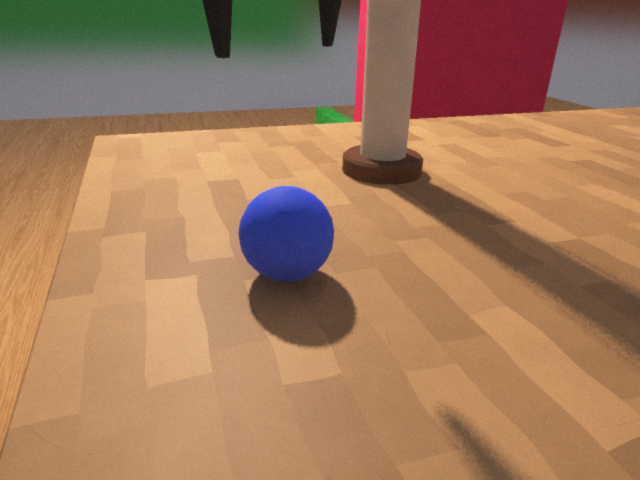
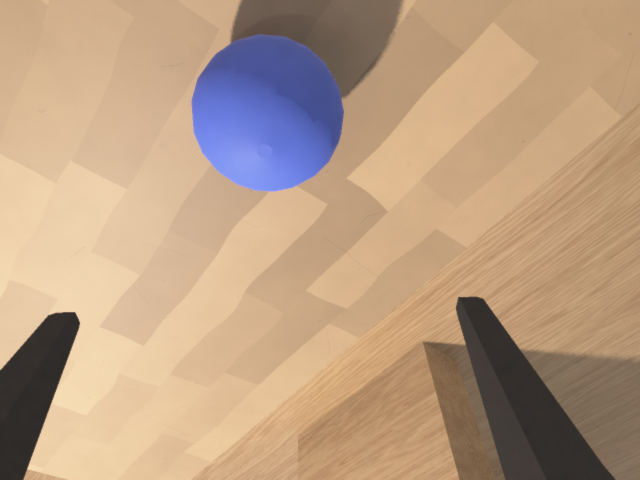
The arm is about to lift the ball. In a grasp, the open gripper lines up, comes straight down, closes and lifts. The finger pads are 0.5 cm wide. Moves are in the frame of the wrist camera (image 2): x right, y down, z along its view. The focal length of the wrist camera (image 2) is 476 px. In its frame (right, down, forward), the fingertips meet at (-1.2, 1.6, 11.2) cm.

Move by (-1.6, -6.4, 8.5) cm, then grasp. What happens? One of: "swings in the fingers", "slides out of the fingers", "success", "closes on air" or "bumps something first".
success
